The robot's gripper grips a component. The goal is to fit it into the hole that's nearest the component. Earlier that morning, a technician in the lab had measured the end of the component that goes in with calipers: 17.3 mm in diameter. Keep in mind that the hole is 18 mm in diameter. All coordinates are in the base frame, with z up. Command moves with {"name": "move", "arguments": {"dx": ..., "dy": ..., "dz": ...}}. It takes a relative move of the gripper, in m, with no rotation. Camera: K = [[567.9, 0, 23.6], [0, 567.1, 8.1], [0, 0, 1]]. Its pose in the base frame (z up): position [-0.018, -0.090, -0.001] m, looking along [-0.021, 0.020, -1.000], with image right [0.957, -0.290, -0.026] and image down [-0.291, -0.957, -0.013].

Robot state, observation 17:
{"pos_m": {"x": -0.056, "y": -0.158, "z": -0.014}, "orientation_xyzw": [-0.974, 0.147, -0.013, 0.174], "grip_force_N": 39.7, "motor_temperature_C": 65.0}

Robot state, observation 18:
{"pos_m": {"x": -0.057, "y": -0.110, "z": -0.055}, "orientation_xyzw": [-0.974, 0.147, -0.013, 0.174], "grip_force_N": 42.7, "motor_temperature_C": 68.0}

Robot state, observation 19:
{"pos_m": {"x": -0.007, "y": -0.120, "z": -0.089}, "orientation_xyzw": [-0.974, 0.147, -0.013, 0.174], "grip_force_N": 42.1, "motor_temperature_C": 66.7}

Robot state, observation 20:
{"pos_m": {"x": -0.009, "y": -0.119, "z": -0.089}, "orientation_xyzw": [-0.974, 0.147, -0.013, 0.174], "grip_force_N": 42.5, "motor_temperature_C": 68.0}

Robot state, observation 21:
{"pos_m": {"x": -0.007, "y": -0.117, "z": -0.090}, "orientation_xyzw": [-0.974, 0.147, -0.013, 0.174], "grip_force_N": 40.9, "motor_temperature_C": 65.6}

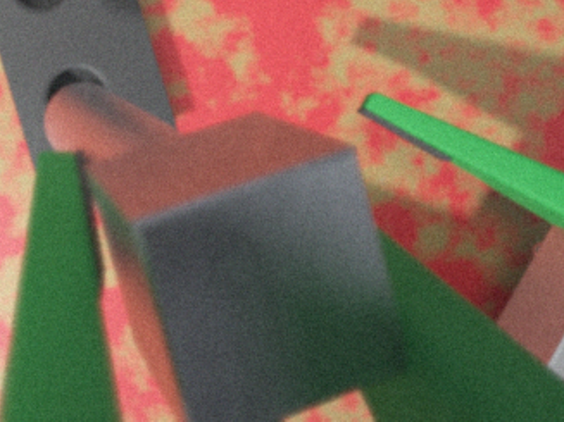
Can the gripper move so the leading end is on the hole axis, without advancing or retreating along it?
{"name": "move", "arguments": {"dx": 0.001, "dy": -0.002, "dz": 0.000}}
